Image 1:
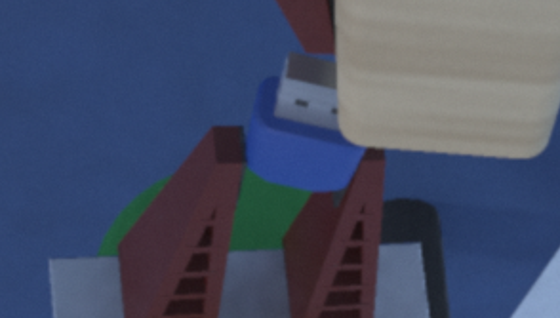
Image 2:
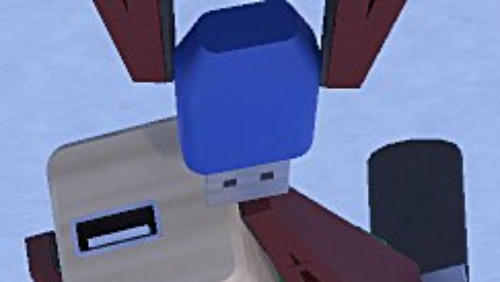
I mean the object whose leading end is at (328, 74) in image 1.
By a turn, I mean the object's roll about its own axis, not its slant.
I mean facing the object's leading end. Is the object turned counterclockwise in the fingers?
No
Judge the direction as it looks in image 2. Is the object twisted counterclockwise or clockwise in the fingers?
Counterclockwise
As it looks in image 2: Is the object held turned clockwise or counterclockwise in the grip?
Counterclockwise
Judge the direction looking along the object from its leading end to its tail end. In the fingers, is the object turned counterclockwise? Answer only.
No
